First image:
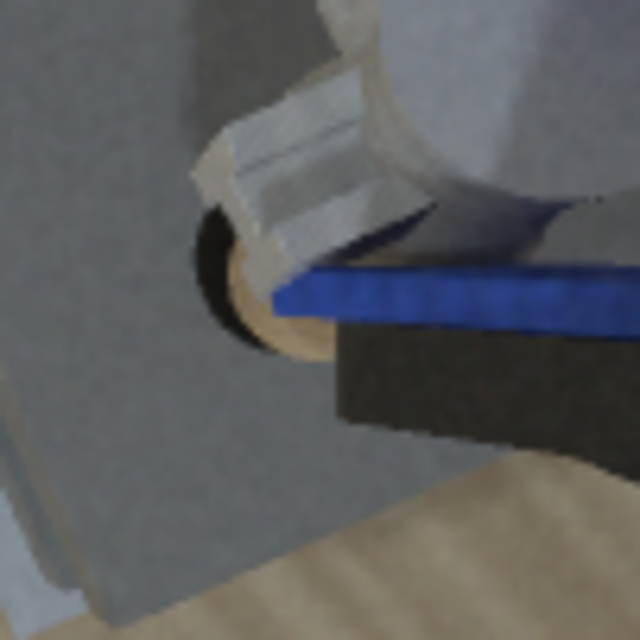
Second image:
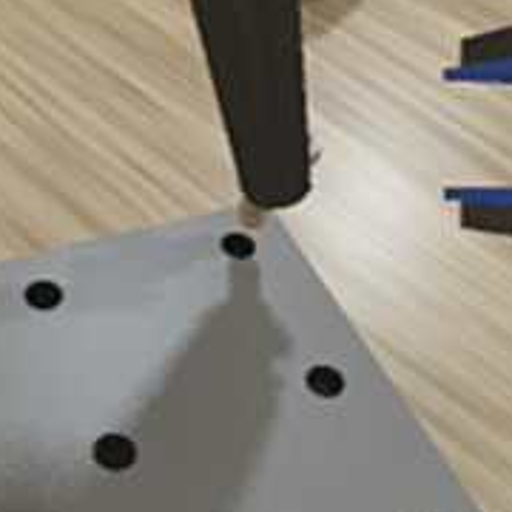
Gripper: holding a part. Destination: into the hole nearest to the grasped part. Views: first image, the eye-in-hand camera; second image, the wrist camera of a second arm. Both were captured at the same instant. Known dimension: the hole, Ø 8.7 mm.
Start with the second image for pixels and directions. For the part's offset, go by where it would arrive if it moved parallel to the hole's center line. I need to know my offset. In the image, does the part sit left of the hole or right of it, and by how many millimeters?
Right of it, 1 mm

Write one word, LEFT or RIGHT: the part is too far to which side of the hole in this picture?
RIGHT

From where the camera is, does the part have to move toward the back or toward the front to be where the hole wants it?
front

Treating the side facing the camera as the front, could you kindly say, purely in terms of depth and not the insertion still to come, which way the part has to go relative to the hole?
Toward the front

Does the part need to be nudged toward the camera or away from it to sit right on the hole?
Toward it

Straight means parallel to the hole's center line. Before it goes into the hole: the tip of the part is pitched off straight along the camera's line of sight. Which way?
Away from the lens
